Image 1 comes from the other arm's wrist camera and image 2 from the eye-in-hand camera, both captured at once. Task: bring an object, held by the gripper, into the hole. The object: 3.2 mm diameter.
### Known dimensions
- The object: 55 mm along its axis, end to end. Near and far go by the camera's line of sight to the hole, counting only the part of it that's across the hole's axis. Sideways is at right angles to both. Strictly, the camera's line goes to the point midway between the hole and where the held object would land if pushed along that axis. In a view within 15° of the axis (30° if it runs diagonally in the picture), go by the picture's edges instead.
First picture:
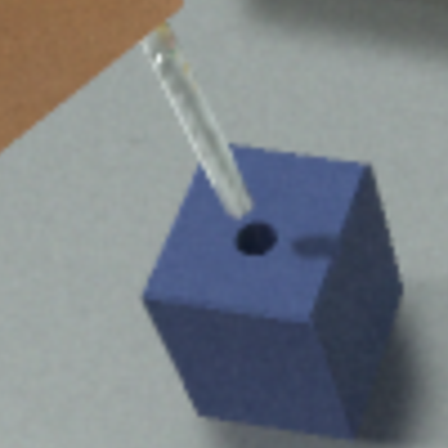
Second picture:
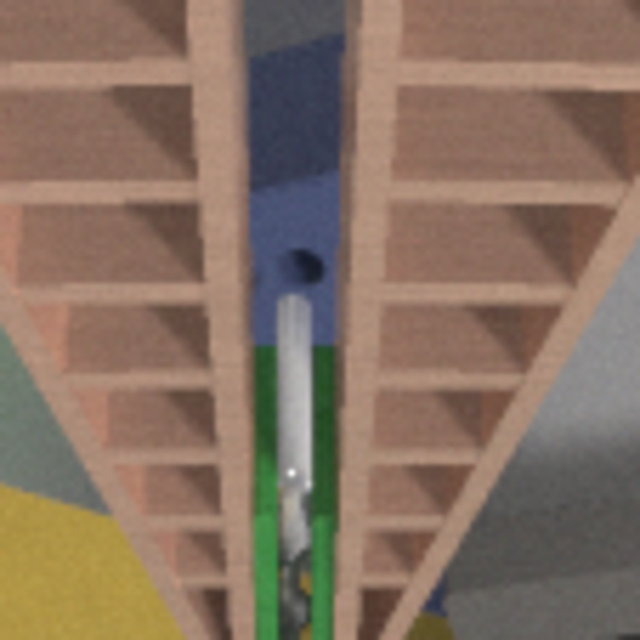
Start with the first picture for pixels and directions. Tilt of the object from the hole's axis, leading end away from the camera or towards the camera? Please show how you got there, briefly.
If it were straight, the object would be seen about 39° from end-on
It's seen about 44° from end-on
Its rear end leans 44 - 39 = 5° away from the camera, so its leading end points towards the camera
Final answer: Towards

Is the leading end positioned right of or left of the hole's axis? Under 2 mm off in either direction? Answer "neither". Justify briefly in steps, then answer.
Leading end at (240, 207), hole at (256, 239)
Gap along the axis ≈ 6.6 mm
Pushed straight in, it lands at (253, 242)
Its miss has a component of 4.2 px left
Scale that way ≈ 9.15 px/mm
Offset = 4.2 / 9.15 = 0.5 mm
Final answer: neither

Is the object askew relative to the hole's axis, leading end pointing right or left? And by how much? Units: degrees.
4° right

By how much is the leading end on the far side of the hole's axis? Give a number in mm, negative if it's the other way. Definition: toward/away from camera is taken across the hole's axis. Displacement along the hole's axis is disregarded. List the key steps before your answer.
The first picture: leading end at (240, 207), hole at (256, 239)
The second picture: leading end at (293, 305), hole at (300, 268)
Let g be the gap along the axis, d the offset away from the first picture's camera, and s the offset to the right in the first picture
s ≈ -0.5 mm
In the first picture it looks 3.8 mm out along the axis: 0.61 g + 0.79 d = 3.8
In the second picture it looks -0.1 mm across the axis (right is positive): 0.89 d - 0.46 s = -0.1
Solving: g = 6.7 mm, d = -0.4 mm
Final answer: -0.4
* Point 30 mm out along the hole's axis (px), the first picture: (191, 61)
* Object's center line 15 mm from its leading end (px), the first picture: (195, 115)
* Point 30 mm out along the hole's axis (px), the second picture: (264, 479)
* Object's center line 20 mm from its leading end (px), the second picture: (293, 447)
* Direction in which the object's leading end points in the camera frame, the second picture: [0.00, -0.77, 0.64]
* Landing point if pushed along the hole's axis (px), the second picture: (300, 263)
